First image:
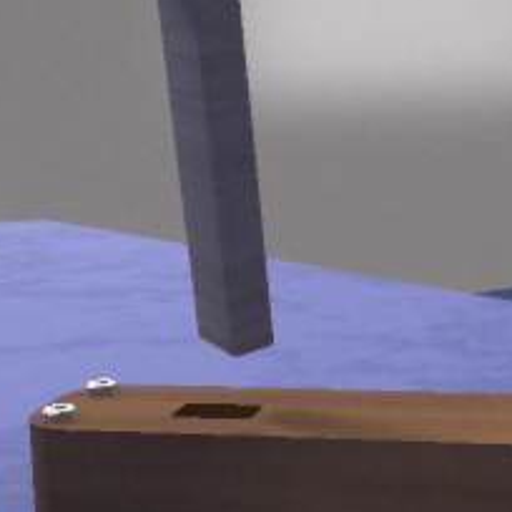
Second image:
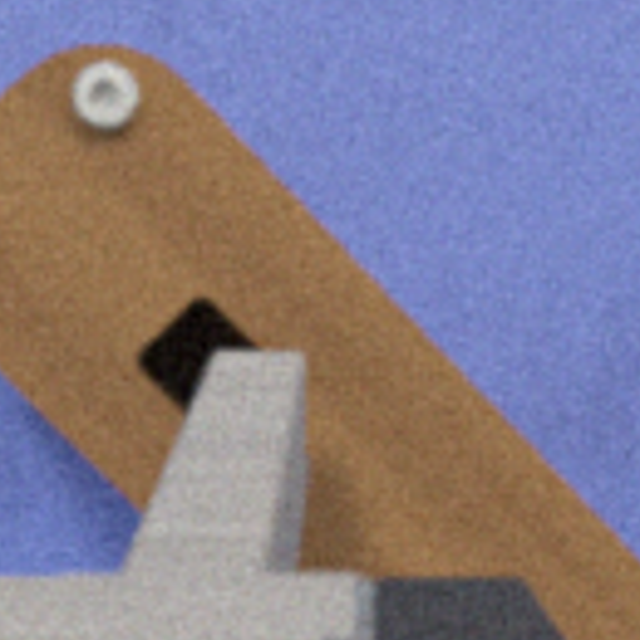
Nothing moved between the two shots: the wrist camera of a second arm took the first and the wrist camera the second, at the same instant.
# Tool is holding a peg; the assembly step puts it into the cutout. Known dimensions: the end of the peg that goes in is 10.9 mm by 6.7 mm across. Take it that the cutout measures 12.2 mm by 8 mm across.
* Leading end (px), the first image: (235, 339)
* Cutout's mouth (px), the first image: (217, 410)
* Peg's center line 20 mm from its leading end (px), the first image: (220, 205)
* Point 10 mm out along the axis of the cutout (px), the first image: (214, 343)
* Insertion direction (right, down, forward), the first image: [0.03, 0.99, 0.13]
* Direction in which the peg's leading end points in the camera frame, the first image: [0.08, 0.94, 0.34]
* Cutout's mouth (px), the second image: (220, 379)
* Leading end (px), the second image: (259, 424)
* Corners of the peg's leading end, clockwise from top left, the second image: (211, 352), (305, 351), (307, 495), (215, 495)
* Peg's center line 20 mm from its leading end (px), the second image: (239, 502)
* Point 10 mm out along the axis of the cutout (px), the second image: (230, 388)
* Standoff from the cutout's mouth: 11 mm
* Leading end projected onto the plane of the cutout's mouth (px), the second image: (246, 412)
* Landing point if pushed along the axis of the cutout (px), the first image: (238, 412)

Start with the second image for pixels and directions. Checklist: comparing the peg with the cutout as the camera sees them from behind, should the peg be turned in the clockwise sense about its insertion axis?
No

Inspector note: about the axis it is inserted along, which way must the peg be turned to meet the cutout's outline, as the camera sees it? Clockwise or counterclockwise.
counterclockwise

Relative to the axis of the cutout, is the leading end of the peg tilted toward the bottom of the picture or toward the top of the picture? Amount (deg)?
9 deg up

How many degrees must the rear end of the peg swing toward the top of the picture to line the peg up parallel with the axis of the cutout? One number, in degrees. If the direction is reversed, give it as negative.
+9

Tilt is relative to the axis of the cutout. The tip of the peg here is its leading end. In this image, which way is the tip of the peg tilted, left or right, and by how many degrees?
Right, 9 degrees

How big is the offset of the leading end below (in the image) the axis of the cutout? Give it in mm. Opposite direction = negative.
+3

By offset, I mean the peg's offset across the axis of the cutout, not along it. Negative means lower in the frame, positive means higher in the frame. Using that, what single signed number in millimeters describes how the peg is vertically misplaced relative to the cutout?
-3 mm
